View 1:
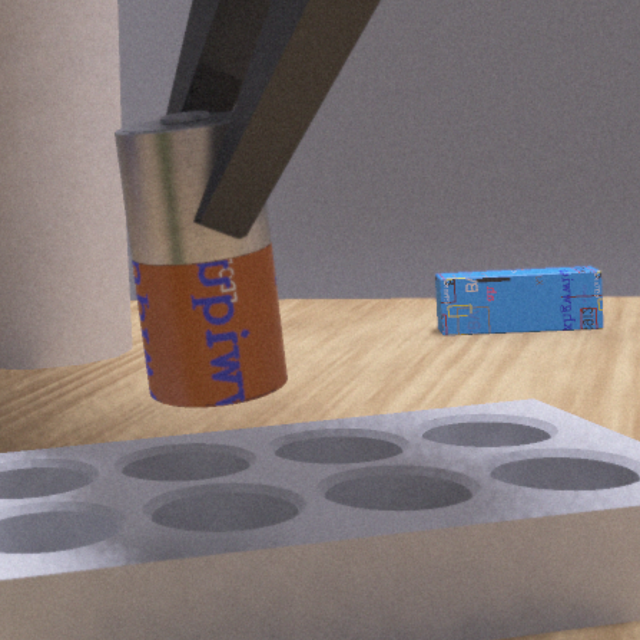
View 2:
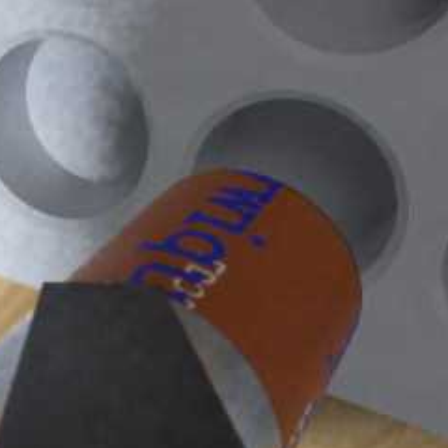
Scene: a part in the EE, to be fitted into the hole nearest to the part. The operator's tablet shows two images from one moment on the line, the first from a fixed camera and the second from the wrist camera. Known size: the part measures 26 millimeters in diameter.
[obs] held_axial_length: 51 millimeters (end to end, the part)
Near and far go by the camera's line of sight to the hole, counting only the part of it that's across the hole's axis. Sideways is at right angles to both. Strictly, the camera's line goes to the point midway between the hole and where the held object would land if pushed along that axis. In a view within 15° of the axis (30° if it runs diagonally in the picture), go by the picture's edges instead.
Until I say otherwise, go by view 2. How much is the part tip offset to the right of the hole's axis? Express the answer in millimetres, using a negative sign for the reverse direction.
0.4
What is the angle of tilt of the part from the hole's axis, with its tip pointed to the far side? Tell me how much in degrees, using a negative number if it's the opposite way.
-6
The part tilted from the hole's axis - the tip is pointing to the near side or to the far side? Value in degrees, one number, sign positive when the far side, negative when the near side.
-6
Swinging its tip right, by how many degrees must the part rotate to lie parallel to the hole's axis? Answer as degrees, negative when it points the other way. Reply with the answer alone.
-3
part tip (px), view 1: (218, 386)
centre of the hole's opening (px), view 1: (224, 505)
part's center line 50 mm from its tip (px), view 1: (185, 121)
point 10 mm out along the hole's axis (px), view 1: (220, 453)
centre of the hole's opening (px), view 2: (286, 202)
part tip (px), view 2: (244, 277)
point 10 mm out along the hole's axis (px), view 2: (268, 231)
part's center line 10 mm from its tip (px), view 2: (209, 322)
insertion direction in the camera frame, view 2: [0.40, -0.32, 0.86]
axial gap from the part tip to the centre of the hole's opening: 22.8 mm
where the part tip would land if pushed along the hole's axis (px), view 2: (288, 205)
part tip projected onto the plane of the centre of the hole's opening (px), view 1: (225, 506)
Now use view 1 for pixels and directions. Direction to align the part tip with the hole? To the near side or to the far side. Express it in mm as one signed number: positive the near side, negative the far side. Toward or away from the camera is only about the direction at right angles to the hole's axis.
-0.2
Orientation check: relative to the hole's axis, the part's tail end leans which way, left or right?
left
